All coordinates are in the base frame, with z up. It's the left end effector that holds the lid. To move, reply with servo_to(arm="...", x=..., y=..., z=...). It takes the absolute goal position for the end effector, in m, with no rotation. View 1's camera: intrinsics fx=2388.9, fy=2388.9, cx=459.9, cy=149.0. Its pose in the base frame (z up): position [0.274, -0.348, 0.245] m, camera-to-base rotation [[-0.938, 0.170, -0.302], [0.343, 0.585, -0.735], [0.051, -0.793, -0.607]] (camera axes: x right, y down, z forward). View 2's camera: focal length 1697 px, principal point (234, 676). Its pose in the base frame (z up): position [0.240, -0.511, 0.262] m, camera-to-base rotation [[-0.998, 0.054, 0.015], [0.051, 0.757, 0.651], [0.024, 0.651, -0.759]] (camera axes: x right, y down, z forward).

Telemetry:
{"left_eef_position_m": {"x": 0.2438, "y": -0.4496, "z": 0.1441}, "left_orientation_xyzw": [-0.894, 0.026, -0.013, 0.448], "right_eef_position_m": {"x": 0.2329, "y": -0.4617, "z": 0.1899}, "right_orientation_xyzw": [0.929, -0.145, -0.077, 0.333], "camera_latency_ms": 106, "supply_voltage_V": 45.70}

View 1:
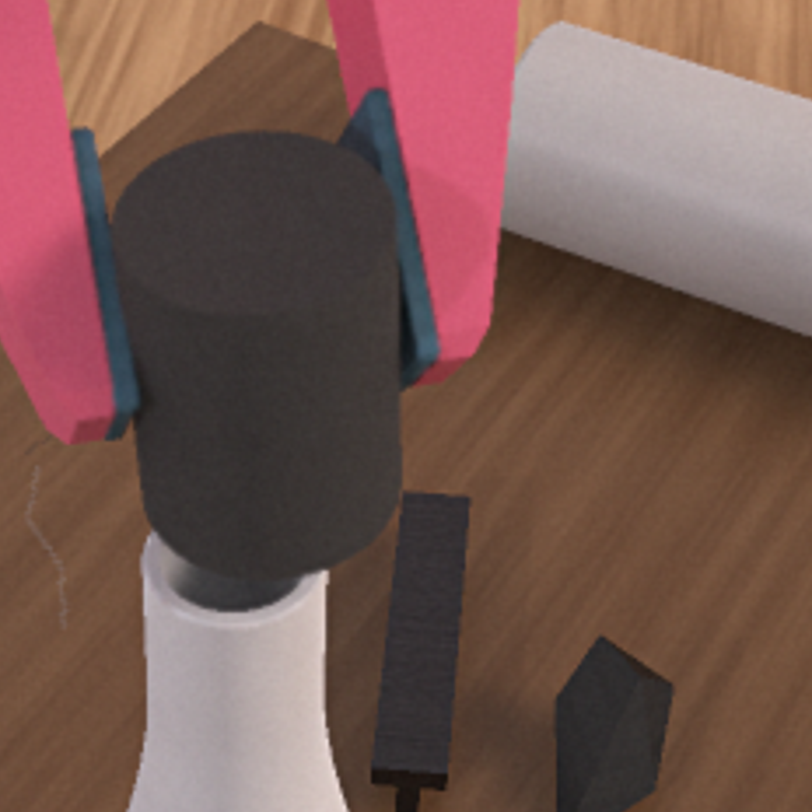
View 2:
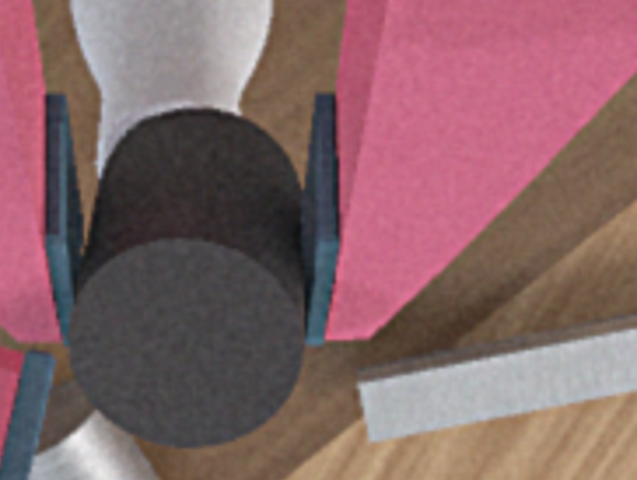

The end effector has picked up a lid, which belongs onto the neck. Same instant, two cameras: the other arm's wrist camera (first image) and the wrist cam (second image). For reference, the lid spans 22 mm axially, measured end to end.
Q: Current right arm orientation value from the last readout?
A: [0.929, -0.145, -0.077, 0.333]
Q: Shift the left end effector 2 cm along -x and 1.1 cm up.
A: servo_to(arm="left", x=0.2238, y=-0.4496, z=0.1551)
